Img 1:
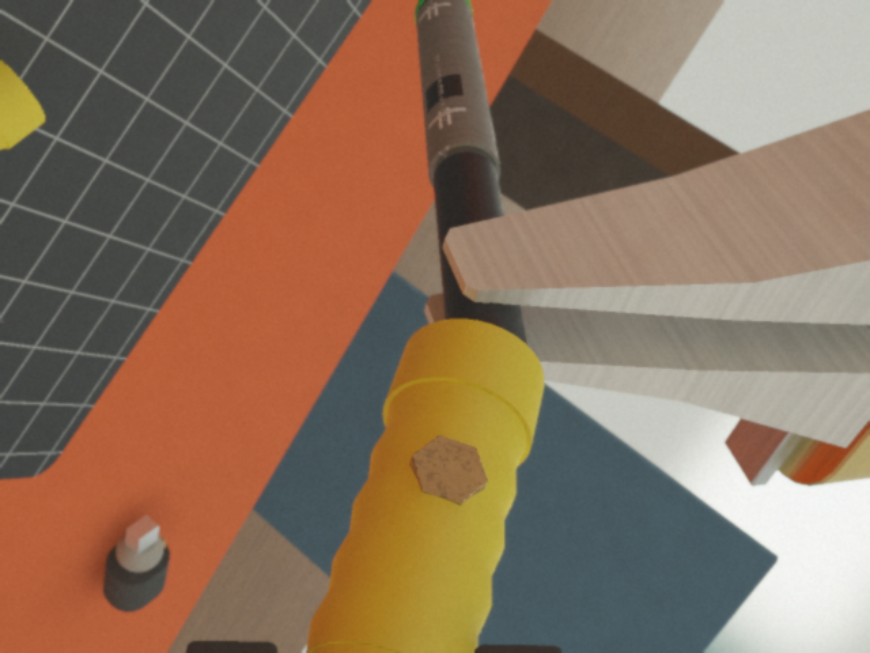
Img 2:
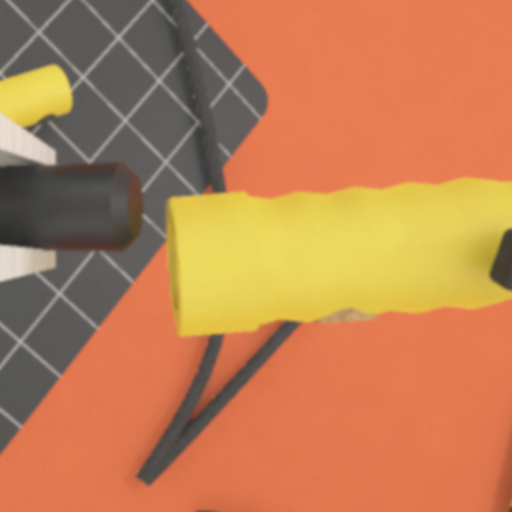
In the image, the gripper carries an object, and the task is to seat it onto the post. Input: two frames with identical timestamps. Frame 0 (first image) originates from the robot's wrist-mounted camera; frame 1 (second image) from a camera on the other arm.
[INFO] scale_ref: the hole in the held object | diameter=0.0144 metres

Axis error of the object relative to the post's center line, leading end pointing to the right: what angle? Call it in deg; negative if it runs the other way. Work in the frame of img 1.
17

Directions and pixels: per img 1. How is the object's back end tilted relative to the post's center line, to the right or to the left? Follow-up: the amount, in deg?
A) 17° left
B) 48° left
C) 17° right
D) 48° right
A

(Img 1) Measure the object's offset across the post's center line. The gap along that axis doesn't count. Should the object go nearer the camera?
No

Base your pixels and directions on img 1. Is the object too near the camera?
Yes
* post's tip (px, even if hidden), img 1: (493, 392)
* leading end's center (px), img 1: (473, 369)
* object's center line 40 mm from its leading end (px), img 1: (408, 593)
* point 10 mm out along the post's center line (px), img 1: (499, 437)
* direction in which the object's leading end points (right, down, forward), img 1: [0.24, -0.69, 0.68]
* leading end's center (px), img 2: (172, 267)
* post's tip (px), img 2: (135, 206)
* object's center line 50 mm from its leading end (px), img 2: (480, 242)
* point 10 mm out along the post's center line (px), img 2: (198, 205)
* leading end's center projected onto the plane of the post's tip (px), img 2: (144, 267)
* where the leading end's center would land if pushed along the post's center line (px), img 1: (471, 348)

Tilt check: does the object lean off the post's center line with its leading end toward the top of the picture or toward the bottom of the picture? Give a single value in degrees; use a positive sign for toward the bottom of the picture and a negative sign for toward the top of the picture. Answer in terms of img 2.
5

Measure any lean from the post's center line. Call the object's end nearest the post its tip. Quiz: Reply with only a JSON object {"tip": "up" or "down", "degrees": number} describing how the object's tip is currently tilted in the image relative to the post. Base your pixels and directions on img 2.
{"tip": "down", "degrees": 5}

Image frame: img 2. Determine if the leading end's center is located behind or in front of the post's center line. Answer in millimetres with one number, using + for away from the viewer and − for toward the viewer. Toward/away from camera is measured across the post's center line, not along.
5.6
